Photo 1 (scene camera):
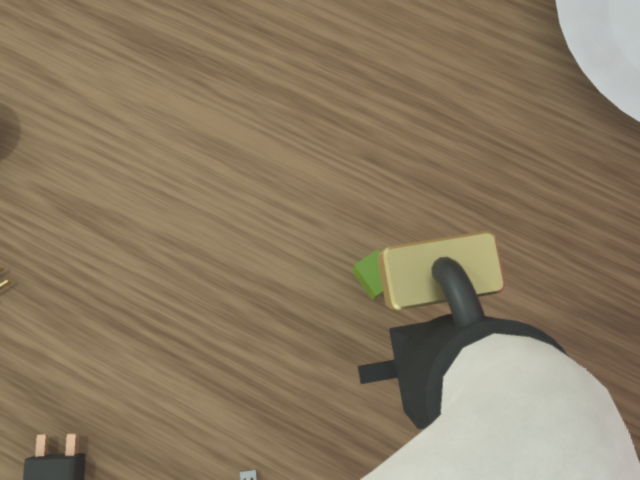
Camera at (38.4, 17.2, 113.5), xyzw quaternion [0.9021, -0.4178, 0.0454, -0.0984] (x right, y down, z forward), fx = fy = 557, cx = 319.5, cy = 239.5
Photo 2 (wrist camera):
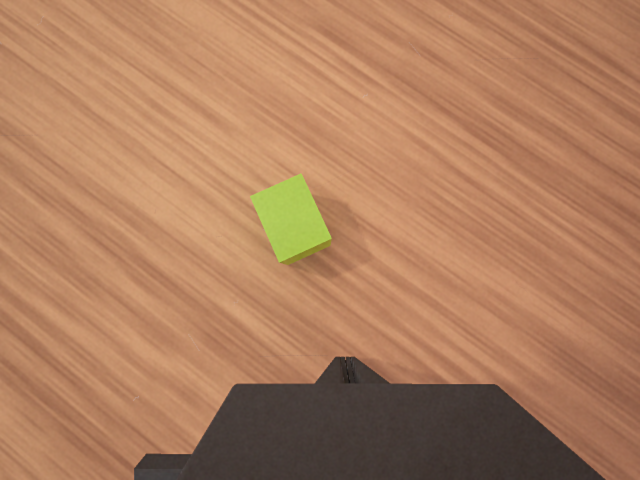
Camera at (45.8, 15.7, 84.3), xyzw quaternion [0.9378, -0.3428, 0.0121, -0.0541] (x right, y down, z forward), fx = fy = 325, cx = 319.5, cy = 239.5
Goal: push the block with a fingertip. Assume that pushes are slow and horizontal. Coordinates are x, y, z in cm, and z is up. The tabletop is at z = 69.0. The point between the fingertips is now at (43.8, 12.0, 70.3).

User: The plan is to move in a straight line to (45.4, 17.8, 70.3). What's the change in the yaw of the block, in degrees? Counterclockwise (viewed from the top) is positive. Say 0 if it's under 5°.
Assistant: -28

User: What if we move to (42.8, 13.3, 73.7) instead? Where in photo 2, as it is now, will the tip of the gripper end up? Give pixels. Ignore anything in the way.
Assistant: (300, 394)

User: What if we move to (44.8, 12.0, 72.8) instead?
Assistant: (370, 377)
